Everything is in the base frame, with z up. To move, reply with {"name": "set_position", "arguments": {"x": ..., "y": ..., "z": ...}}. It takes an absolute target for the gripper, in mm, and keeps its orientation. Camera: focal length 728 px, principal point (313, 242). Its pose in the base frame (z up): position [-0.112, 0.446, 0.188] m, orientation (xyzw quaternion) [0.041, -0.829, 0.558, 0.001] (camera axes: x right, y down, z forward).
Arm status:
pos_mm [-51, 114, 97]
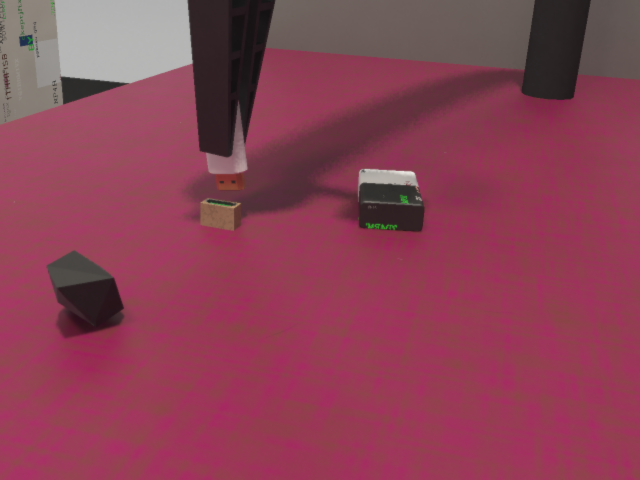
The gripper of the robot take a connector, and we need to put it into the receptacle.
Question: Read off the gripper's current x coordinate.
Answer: -51 mm
